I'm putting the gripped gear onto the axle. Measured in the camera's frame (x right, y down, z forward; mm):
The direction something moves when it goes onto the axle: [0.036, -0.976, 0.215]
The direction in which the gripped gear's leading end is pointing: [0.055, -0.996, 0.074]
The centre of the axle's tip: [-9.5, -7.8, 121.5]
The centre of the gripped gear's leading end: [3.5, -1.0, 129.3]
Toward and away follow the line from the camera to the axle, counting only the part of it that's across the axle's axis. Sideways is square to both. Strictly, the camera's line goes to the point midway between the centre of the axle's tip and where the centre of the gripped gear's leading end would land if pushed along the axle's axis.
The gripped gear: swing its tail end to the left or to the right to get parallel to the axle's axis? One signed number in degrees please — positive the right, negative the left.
1
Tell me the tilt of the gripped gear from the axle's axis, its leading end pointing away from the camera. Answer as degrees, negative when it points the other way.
-8
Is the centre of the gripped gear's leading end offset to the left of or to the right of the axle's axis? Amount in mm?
13.4 mm right
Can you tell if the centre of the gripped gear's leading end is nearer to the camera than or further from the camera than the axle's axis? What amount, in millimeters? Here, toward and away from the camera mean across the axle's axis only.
8.6 mm further
